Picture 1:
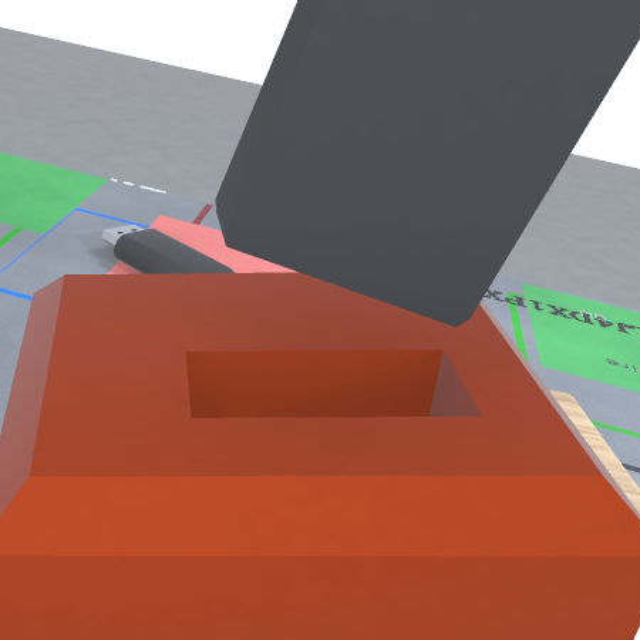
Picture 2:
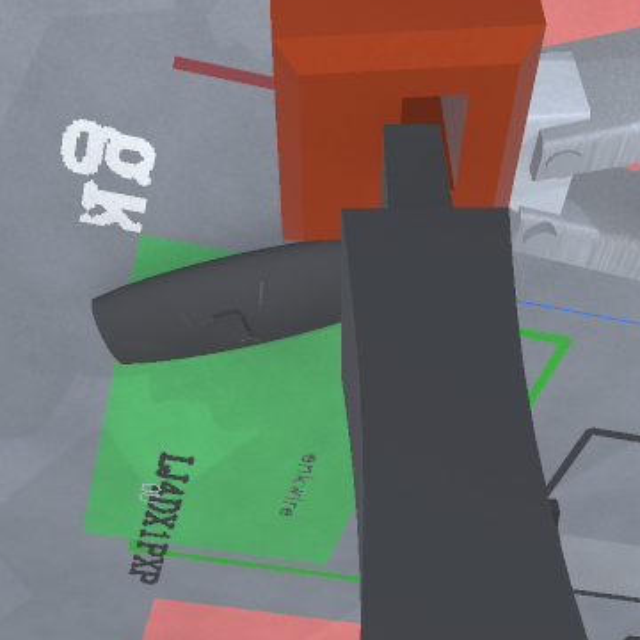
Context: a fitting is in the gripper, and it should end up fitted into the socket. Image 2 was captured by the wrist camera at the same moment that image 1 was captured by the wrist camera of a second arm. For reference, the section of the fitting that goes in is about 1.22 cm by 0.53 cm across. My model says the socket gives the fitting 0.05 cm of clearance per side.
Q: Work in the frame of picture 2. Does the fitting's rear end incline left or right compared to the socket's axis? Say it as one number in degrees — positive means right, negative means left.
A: 0
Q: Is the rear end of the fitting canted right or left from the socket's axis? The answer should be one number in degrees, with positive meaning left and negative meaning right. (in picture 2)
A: 0
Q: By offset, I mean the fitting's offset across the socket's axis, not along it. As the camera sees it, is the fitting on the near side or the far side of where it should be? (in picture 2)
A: the near side
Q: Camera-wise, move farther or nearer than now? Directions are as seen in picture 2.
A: Farther
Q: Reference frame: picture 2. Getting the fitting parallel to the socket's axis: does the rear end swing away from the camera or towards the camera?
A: Away
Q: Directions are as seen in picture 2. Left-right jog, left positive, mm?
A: -2.5 mm
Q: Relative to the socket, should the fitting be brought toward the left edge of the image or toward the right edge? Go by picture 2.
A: It should be brought toward the right edge.
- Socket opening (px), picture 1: (324, 381)
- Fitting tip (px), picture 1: (332, 268)
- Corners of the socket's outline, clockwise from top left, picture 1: (185, 351), (443, 349), (482, 416), (191, 417)
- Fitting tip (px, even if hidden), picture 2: (408, 181)
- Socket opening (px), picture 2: (429, 146)
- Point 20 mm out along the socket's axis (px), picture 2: (453, 308)
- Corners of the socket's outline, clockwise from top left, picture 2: (402, 97), (468, 94), (454, 190), (395, 193)
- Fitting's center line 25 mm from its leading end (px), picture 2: (423, 325)
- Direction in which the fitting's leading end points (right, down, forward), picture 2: [0.05, -0.61, 0.79]
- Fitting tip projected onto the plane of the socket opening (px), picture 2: (403, 145)
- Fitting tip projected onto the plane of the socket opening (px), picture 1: (321, 355)
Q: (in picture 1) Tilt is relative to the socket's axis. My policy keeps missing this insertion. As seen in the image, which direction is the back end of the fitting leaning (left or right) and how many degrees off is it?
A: Right, 19 degrees
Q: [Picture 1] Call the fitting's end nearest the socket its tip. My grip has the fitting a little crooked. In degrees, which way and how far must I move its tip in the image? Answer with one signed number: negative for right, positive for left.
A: -19°
